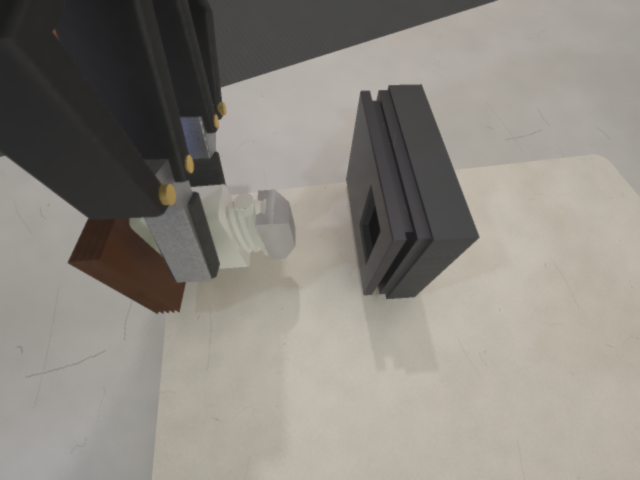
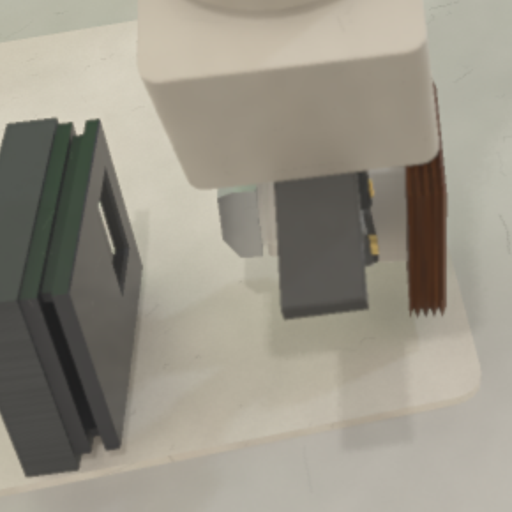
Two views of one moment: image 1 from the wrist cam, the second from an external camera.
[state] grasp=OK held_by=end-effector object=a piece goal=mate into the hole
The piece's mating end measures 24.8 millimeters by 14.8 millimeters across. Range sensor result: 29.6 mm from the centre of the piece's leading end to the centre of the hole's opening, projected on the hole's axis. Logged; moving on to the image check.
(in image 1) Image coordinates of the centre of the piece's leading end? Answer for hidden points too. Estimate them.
[292, 225]
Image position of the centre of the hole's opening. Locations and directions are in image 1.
[368, 227]
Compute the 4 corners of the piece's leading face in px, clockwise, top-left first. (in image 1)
[289, 202], [295, 226], [295, 246], [289, 223]
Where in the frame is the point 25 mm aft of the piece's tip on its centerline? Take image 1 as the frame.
[226, 230]
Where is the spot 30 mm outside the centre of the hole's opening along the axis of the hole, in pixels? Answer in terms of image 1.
[292, 231]
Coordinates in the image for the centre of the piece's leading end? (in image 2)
[220, 206]
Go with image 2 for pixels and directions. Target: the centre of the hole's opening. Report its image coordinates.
[114, 232]
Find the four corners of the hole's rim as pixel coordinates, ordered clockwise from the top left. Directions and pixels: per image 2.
[105, 170], [128, 247], [122, 293], [98, 215]
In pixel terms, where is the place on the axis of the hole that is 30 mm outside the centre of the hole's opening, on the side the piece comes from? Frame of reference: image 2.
[225, 217]
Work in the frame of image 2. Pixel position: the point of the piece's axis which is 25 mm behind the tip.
[314, 202]
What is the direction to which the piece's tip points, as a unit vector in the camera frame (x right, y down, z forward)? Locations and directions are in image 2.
[-1.00, 0.04, -0.08]
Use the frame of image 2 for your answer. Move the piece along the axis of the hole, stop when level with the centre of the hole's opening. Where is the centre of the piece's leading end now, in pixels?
[110, 220]
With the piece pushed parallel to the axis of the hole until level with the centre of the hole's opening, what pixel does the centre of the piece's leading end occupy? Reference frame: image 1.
[370, 221]
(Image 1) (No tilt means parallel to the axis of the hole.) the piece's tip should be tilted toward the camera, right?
no
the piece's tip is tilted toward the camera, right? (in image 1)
yes
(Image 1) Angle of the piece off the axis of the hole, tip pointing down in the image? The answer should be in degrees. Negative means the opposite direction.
-1
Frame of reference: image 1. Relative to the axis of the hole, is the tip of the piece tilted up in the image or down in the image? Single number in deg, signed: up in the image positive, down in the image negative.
1
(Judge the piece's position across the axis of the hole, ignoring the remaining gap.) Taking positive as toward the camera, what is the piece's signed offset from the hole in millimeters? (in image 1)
+3.6 mm
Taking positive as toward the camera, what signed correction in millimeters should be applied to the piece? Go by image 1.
-3.6 mm
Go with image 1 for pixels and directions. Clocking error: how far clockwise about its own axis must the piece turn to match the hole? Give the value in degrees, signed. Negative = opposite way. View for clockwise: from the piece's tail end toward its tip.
4
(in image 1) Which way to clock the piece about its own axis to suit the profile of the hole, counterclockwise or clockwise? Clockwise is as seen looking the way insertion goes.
Clockwise
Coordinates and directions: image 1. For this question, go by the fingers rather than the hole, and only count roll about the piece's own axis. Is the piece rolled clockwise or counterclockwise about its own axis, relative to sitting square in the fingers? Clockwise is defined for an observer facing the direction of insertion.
Clockwise
